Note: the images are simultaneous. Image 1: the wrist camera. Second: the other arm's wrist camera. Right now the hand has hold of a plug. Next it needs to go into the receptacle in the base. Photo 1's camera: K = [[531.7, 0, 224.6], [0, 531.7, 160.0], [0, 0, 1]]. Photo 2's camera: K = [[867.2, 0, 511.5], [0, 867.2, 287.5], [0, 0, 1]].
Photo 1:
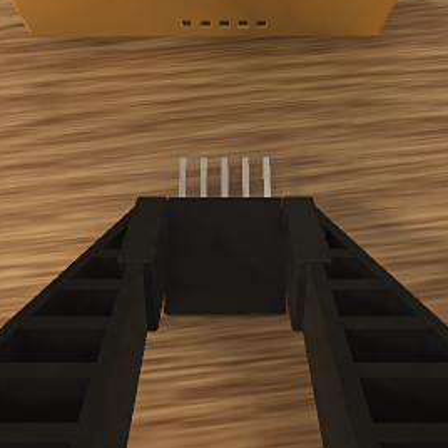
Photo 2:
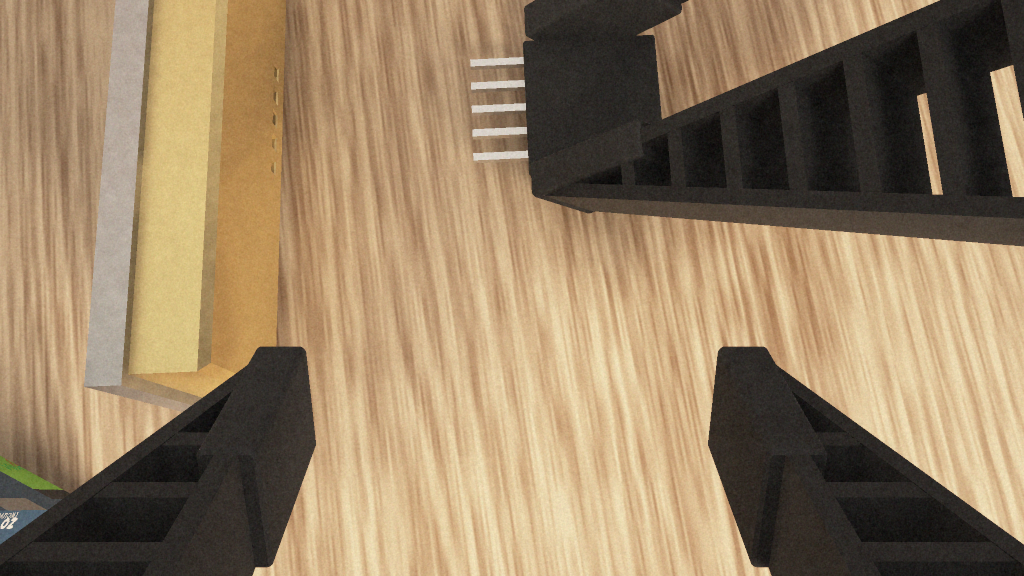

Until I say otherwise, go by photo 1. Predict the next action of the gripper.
It's lined up and straight, so slide it straight in.
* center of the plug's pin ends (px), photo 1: (224, 158)
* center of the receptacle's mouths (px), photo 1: (224, 24)
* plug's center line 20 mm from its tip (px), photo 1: (225, 238)
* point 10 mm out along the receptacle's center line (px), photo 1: (224, 55)
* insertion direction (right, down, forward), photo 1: [0.00, -0.93, 0.38]
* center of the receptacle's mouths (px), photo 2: (275, 118)
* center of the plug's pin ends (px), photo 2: (472, 110)
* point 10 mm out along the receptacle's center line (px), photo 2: (324, 116)
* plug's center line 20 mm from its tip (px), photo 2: (571, 106)
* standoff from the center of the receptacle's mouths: 39.5 mm
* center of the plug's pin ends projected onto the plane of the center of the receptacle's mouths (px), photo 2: (275, 119)
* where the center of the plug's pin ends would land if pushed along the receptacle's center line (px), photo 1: (224, 25)
